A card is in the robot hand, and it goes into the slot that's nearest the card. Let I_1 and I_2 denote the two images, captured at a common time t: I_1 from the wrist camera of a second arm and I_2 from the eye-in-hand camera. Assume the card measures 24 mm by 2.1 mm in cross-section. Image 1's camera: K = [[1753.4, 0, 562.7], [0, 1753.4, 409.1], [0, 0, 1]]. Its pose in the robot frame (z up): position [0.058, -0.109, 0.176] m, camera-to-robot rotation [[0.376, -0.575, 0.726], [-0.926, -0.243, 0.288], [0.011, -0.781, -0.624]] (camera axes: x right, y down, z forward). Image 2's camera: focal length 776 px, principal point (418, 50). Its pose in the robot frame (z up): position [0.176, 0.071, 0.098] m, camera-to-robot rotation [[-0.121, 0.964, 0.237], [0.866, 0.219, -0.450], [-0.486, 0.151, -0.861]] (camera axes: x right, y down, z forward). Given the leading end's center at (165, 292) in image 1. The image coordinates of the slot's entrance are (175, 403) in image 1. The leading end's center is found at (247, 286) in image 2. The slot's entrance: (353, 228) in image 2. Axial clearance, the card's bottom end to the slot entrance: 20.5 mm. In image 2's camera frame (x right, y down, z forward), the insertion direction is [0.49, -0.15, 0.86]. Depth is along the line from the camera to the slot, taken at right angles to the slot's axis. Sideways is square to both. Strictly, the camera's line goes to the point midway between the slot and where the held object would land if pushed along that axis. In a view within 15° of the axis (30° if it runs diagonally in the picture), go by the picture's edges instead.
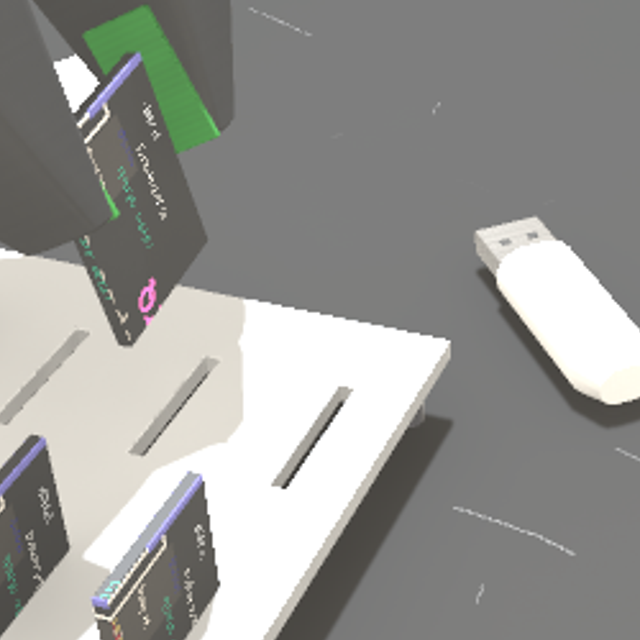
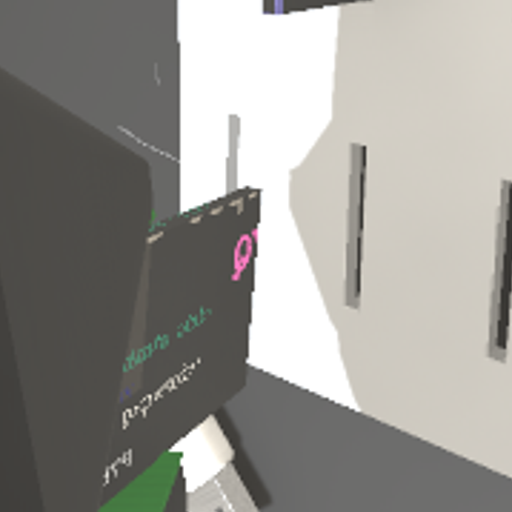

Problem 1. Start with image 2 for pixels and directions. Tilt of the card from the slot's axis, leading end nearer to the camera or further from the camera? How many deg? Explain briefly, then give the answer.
Leading end at (247, 286)
20 mm back along its center line: (128, 360)
If it were straight, that would be at (105, 373)
The difference has a component of 22.9 px nearer to the camera
At about 6.41 px/mm, that's 22.9 / 6.41 = 3.6 mm
Its rear end leans asin(3.6 / 20) = 10° that way, so its leading end points further from the camera
=> 10 deg further

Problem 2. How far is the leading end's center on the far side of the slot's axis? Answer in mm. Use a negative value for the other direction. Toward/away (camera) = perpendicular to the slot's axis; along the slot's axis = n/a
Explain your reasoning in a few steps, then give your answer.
Image 2: leading end at (247, 286), slot at (353, 228)
Image 1: leading end at (165, 292), slot at (175, 403)
Let g be the gap along the axis, d the offset away from image 2's camera, and s the offset downward in image 2
s ≈ -0.9 mm
In image 2 it looks 14.0 mm out along the axis: 0.65 g + 0.76 d = 14.0
In image 1 it looks 1.1 mm across the axis (right is positive): 0.99 d - 0.12 s = 1.1
Solving: g = 20.4 mm, d = 1.0 mm
=> +1.0

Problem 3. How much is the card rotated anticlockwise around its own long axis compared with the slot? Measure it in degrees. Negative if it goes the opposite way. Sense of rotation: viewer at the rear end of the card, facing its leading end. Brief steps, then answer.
Across its leading end, its midline runs from (239, 382) to (255, 187)
Matched to the slot, that would run from (239, 382) to (255, 187)
So it's rolled about 0°
=> 0

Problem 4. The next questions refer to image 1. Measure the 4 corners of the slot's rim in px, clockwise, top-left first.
(205, 355), (220, 358), (143, 455), (127, 451)

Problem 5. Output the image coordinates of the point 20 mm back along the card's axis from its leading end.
(119, 176)

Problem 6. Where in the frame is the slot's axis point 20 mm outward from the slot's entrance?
(157, 293)

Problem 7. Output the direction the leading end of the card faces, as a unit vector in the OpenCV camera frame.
[0.16, 0.73, 0.66]

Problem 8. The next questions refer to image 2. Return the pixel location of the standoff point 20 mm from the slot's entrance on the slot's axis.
(258, 288)

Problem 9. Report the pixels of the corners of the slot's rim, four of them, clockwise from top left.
(349, 143), (365, 147), (357, 311), (343, 305)

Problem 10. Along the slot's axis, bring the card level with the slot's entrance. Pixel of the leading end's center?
(346, 226)

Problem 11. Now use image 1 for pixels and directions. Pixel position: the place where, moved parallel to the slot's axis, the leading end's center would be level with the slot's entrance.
(183, 405)

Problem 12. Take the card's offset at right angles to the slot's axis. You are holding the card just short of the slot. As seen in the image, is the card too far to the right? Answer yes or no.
Yes

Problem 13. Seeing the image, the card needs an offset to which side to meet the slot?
The left
